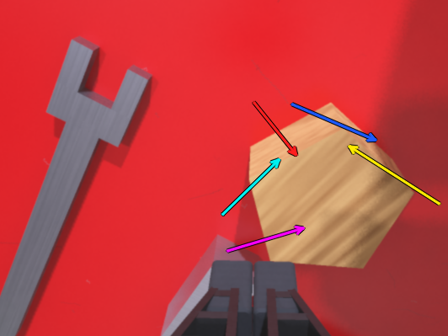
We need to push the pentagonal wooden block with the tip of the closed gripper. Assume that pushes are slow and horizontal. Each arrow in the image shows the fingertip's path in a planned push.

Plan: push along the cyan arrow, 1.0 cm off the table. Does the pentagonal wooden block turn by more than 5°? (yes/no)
yes
